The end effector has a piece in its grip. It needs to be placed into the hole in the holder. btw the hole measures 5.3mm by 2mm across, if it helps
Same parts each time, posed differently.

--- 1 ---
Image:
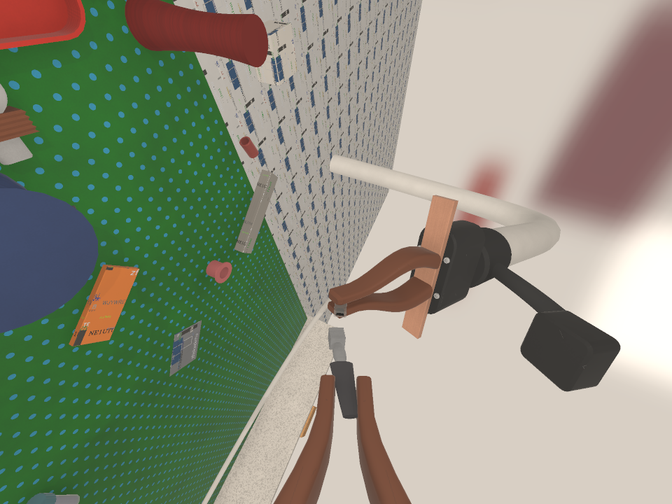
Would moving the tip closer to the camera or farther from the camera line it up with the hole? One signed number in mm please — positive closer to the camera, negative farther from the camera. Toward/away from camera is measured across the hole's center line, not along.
-1.6
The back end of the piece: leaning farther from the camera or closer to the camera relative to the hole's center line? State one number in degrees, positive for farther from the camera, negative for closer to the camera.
-8
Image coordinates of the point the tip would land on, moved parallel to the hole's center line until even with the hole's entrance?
(336, 311)
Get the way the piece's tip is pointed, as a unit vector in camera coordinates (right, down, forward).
[-0.12, -0.27, 0.96]

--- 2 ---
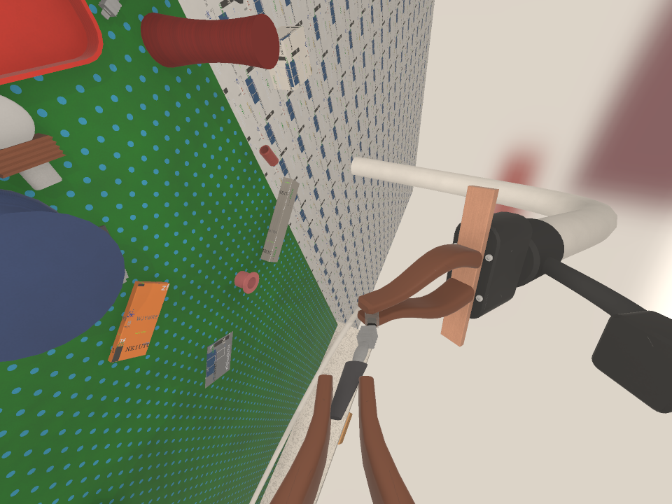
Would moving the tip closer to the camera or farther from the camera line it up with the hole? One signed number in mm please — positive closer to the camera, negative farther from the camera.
0.0
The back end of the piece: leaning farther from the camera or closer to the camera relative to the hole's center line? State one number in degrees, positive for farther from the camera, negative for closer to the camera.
-3
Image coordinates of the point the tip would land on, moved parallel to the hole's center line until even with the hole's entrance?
(371, 324)
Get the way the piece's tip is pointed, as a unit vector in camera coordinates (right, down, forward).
[0.34, -0.33, 0.88]

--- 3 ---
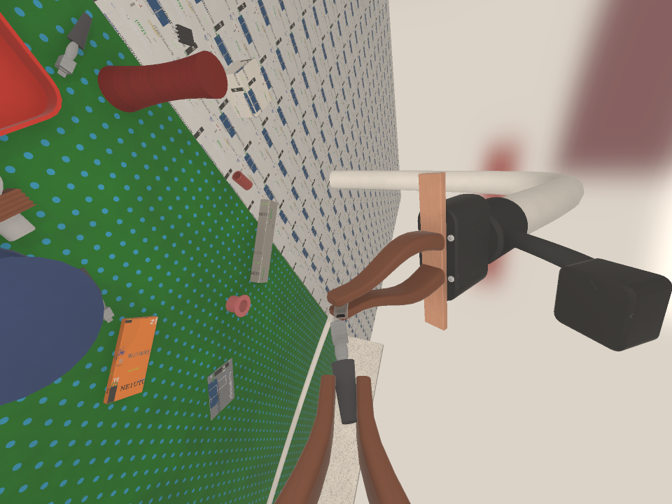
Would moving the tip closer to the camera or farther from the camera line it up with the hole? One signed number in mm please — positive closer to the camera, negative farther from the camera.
-0.2
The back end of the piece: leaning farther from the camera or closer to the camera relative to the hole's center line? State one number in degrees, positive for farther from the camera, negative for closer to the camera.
3
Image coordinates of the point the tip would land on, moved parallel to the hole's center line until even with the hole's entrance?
(338, 315)
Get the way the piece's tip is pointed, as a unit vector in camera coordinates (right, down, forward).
[-0.08, -0.39, 0.92]

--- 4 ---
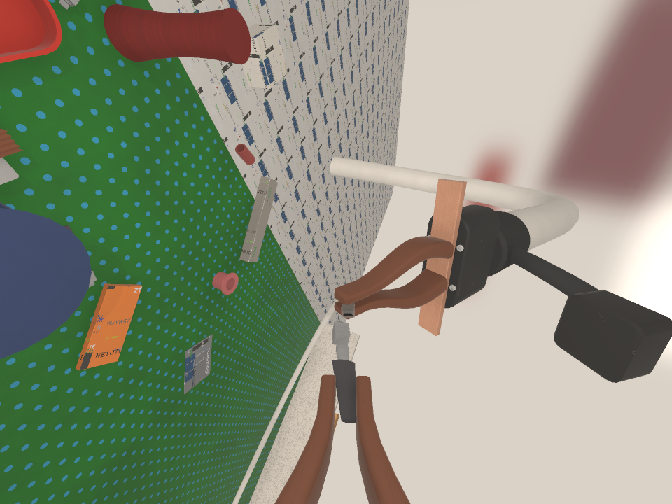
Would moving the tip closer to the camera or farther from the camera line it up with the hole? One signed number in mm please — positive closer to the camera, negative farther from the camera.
3.1
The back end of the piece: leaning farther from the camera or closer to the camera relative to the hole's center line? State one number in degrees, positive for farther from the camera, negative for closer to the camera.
-1
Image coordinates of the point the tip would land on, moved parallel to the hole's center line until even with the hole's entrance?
(340, 318)
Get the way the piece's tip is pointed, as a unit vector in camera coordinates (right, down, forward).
[-0.06, -0.37, 0.93]

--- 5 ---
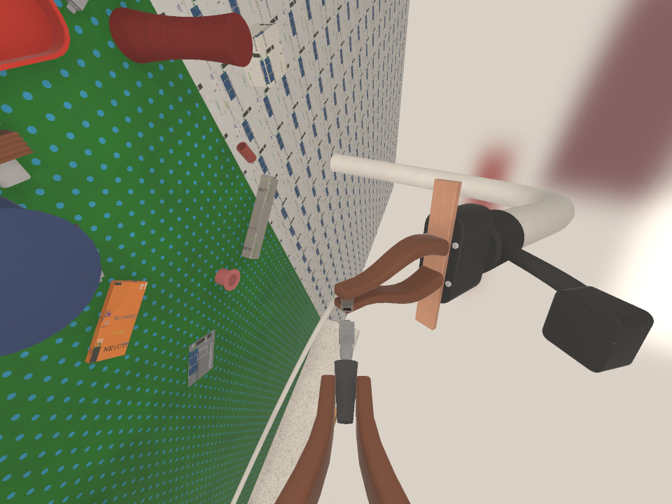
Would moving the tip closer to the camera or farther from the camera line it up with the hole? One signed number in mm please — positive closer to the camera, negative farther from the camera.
0.0
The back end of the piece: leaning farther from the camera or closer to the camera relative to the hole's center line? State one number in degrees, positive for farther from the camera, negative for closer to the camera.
0
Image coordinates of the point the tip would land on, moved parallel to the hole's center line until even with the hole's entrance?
(347, 309)
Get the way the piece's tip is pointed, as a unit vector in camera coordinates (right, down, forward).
[0.04, -0.39, 0.92]

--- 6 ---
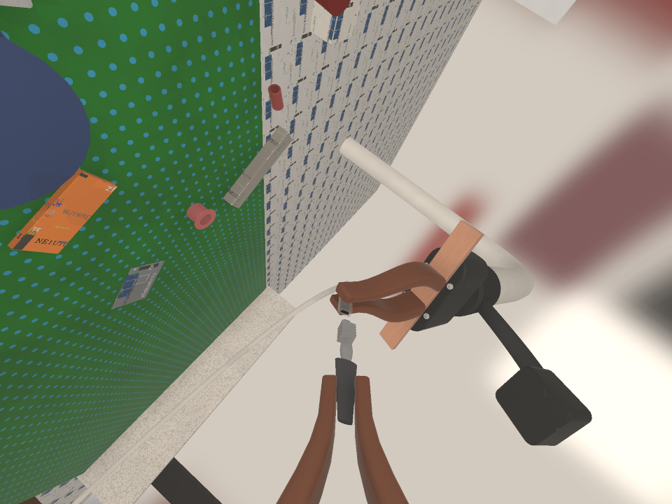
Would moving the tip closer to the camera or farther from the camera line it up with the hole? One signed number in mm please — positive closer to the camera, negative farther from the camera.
0.2
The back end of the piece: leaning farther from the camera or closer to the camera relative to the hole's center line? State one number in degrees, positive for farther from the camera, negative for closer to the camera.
-3
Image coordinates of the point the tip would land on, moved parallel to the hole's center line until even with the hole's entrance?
(347, 312)
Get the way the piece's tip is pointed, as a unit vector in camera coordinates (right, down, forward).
[0.04, -0.39, 0.92]

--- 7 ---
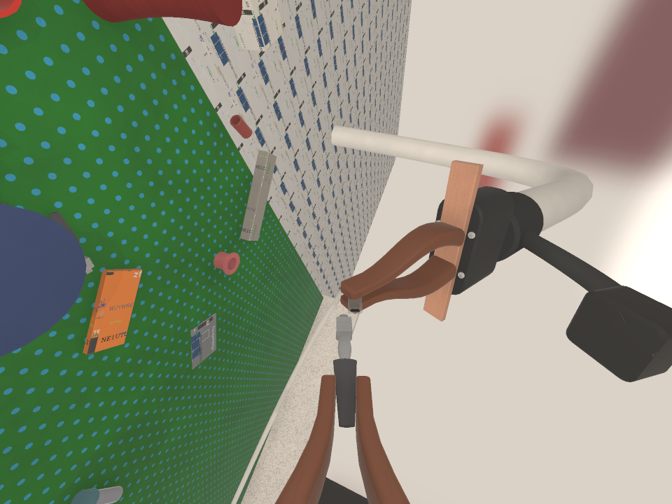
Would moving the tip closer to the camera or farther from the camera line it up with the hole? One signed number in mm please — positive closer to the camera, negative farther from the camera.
3.1
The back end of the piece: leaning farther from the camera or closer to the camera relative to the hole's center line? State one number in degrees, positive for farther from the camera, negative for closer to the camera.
1
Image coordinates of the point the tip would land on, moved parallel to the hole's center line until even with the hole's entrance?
(343, 314)
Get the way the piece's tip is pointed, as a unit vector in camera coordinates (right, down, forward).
[-0.01, -0.48, 0.87]

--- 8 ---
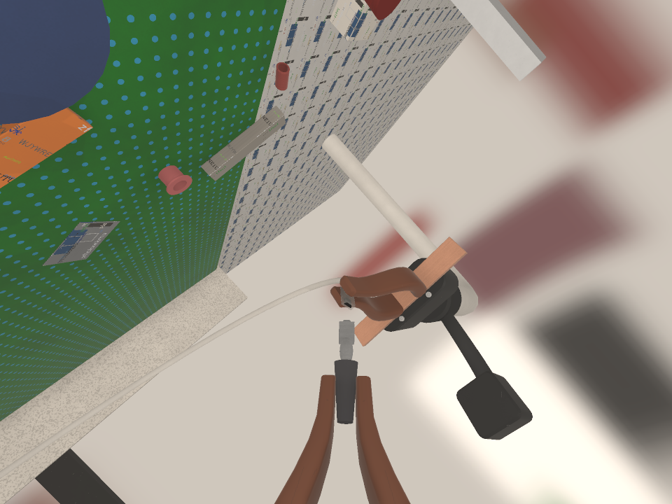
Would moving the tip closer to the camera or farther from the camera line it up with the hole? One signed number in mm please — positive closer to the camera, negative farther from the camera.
0.2
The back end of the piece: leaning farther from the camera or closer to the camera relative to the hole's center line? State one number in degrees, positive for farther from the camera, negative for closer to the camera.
-3
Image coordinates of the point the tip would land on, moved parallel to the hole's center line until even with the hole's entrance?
(345, 305)
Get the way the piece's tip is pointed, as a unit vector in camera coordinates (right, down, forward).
[0.04, -0.39, 0.92]
